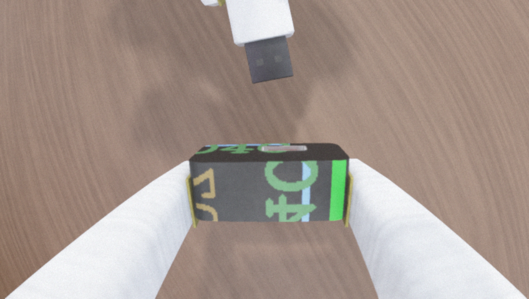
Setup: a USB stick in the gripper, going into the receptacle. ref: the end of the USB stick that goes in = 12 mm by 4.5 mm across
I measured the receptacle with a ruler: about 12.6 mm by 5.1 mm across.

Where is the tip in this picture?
(273, 79)

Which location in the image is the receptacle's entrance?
(284, 148)

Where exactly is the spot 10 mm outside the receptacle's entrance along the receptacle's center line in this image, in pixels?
(283, 114)

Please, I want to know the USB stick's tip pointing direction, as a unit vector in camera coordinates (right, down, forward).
[0.19, 0.95, 0.26]

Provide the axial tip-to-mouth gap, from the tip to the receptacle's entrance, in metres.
0.0201 m

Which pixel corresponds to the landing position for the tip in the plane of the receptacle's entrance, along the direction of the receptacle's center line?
(274, 146)

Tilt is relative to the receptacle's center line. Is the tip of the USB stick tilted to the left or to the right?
The tip is tilted to the right.

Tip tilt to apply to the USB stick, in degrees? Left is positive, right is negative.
+10°

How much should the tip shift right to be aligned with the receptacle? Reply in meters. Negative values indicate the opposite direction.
0.0028
